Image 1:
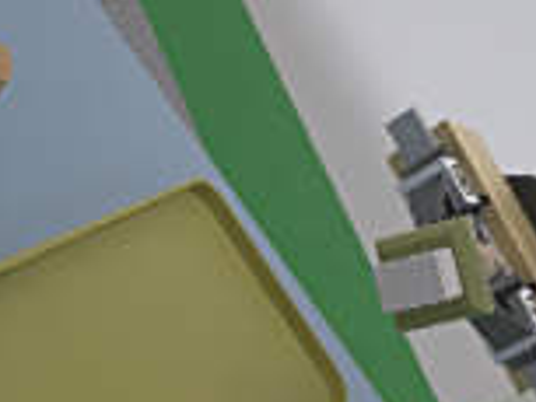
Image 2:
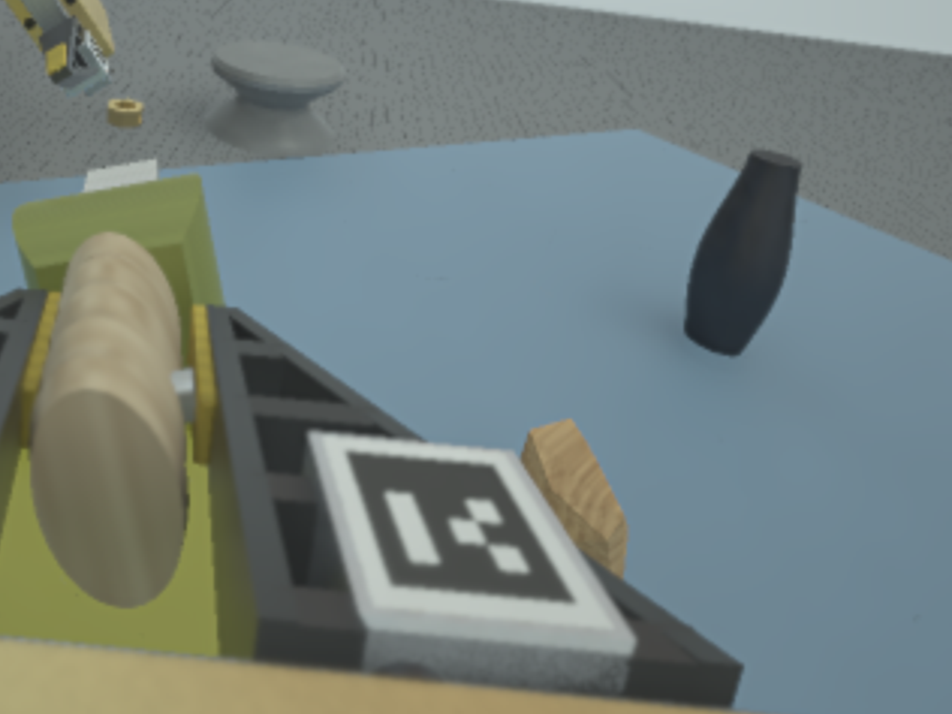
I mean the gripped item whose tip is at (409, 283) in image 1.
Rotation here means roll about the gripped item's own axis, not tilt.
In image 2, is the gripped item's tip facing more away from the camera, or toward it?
Away

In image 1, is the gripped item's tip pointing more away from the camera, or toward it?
Toward

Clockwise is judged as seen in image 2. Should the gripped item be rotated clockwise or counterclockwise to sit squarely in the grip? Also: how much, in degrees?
Clockwise, 15.7°

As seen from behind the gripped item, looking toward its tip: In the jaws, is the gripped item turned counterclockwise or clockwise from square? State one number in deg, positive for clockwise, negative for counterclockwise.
-15.7

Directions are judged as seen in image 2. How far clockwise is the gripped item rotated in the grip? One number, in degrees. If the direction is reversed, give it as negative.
-15.7
